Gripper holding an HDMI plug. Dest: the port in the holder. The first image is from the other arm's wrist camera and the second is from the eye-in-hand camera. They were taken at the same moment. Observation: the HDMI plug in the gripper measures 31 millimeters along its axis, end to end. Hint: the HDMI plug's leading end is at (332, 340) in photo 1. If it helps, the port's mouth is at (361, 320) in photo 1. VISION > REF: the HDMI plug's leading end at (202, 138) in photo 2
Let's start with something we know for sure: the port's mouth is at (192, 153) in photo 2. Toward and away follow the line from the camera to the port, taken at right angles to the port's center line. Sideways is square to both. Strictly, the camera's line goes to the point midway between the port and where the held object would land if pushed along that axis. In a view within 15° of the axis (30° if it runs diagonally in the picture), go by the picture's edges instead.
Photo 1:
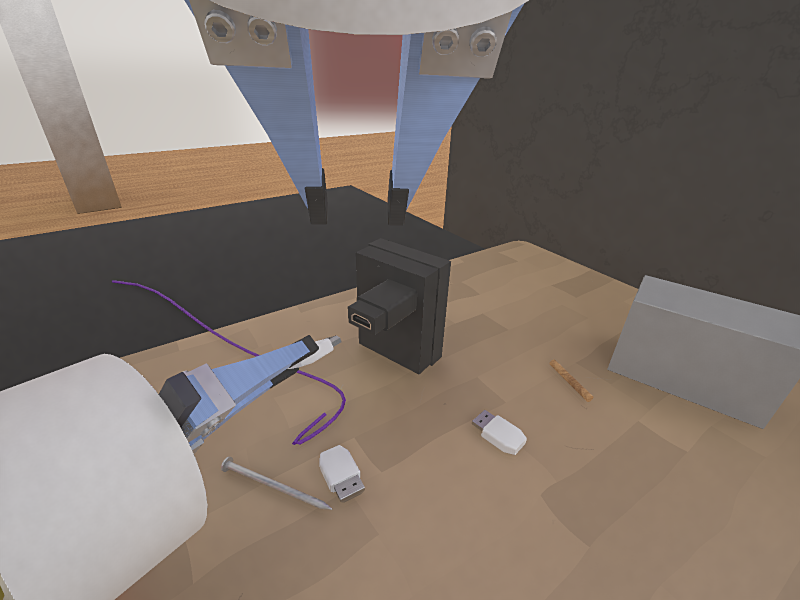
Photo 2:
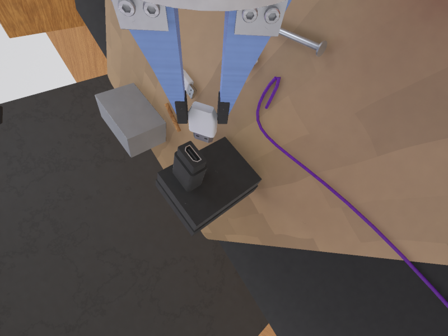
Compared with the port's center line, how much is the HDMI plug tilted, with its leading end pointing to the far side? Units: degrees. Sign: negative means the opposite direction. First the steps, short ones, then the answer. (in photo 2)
If it were straight, the HDMI plug would be seen about 37° from end-on
It's seen about 35° from end-on
Its rear end leans 37 - 35 = 2° to the near side, so its leading end points to the far side
Answer: +2

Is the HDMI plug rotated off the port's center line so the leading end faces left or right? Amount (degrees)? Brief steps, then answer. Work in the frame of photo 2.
Leading end at (202, 138)
30 mm back along its center line: (202, 108)
If it were straight, that would be at (210, 109)
The difference has a component of 8.0 px left
At about 1.7 px/mm, that's 8.0 / 1.7 = 4.7 mm
Its rear end leans asin(4.7 / 30) = 9° that way, so its leading end points right
Answer: Right, 9 deg

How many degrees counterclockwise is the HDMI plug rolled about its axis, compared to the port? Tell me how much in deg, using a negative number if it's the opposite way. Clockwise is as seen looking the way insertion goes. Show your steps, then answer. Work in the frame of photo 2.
Across its leading end, its midline runs from (193, 135) to (212, 141)
Matched to the port, that would run from (197, 132) to (209, 145)
So it's rolled about 32° counterclockwise
Answer: +32
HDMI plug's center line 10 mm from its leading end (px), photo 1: (320, 346)
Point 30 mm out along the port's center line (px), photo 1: (325, 343)
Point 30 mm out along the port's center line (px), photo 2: (197, 130)
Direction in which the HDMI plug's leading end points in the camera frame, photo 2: [-0.09, 0.47, 0.88]
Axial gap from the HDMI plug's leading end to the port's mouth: 21.6 mm
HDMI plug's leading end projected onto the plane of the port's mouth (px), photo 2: (198, 154)
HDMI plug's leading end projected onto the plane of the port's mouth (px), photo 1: (357, 323)
